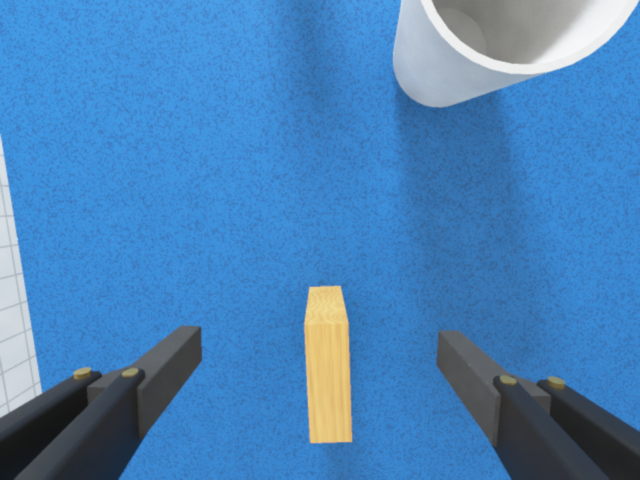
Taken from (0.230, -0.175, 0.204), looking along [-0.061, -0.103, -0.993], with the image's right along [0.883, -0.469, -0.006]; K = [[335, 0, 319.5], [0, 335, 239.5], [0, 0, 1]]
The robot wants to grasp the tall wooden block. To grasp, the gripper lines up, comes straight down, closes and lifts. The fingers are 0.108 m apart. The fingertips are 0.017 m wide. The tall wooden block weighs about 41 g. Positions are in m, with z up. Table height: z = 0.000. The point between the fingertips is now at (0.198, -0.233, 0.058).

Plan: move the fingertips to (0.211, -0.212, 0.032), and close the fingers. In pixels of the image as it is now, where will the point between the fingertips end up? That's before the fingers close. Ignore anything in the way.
(323, 278)

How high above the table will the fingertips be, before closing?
0.032 m

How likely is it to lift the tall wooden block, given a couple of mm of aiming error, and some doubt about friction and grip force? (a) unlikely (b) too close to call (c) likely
a

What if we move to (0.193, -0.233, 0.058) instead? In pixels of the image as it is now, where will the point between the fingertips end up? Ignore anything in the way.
(311, 350)

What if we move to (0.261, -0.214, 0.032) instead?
(409, 238)

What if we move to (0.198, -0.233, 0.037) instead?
(319, 328)

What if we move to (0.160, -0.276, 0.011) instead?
(298, 398)
